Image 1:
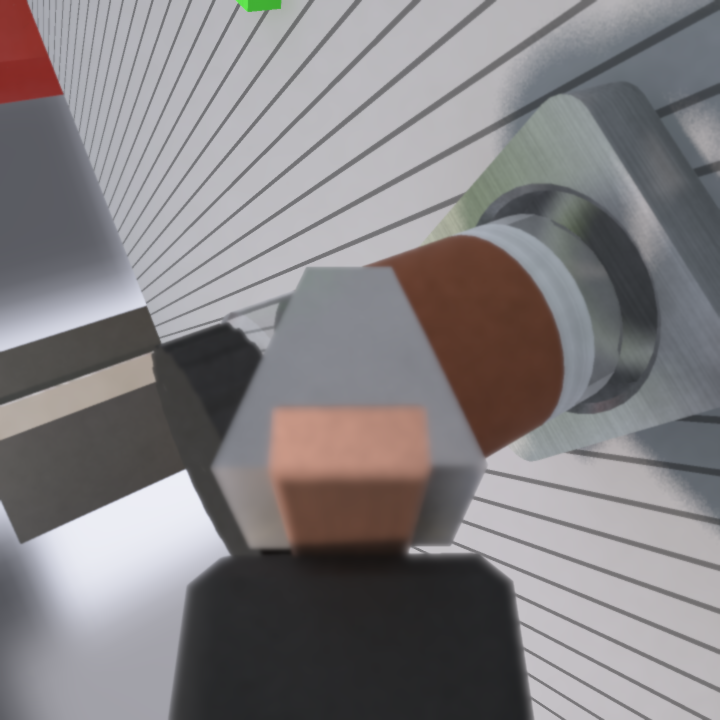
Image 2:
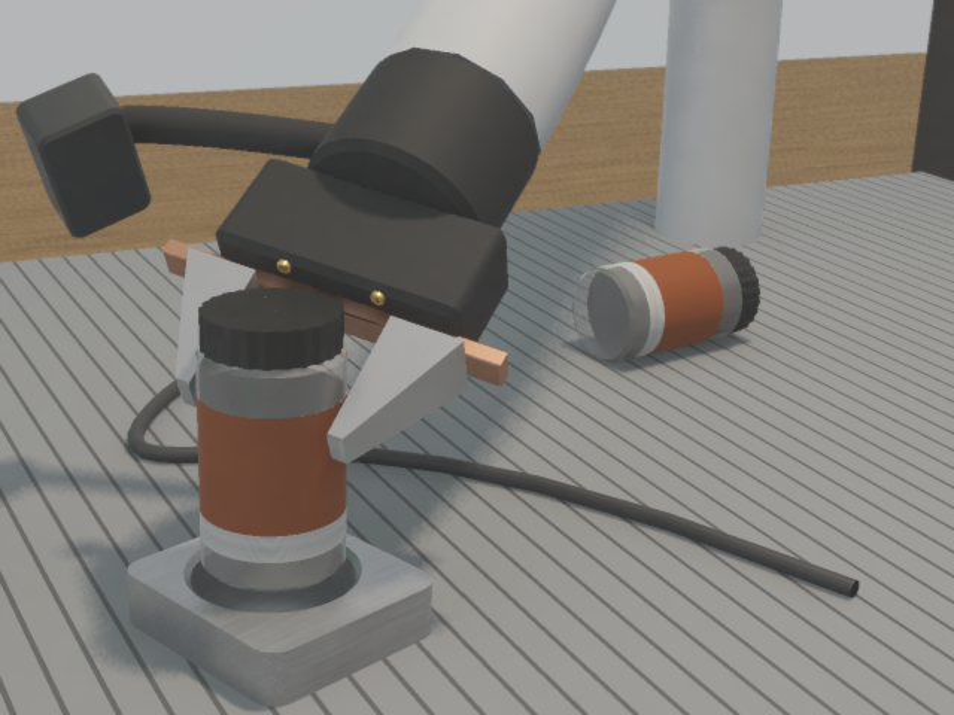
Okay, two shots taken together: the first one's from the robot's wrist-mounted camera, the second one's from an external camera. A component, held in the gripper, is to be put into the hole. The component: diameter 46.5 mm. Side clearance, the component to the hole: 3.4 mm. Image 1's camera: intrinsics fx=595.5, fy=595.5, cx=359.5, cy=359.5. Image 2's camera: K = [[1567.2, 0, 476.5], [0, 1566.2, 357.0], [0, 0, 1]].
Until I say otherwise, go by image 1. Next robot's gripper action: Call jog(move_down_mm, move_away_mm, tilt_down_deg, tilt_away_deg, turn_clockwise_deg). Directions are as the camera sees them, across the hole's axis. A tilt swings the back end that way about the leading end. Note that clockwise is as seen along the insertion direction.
jog(-0.3, 0.1, 0, 0, 0)
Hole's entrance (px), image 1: (548, 304)
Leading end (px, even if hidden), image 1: (540, 309)
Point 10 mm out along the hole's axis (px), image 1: (519, 317)
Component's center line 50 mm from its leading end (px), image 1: (369, 388)
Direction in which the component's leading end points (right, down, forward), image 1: [0.82, -0.35, 0.45]
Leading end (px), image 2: (273, 560)
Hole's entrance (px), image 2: (273, 569)
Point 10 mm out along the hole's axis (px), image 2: (273, 541)
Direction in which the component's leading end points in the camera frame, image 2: [-0.03, 0.94, 0.34]
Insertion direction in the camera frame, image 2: [-0.03, 0.94, 0.34]
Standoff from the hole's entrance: 3 mm
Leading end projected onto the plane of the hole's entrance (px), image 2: (274, 569)
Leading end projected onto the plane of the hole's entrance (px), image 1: (549, 305)
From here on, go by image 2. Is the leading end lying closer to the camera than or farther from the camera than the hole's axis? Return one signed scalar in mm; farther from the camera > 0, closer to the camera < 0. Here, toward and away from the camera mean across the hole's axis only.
0
